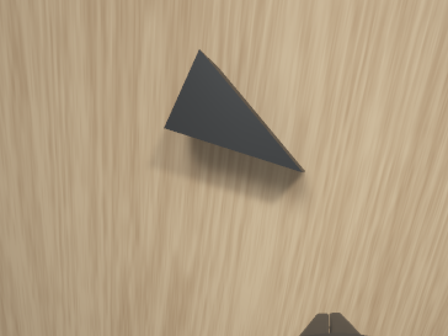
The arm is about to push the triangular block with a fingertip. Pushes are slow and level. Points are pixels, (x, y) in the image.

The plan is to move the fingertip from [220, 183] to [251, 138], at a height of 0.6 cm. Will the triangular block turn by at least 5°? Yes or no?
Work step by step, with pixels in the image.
In the image, it goes mostly up.
The center of mass is at [231, 122]. Projected to the push's height, it's at [236, 125].
The push's line passes right of the center of mass.
Pushing up, right of the center of mass, turns it counterclockwise.
Answer: Yes
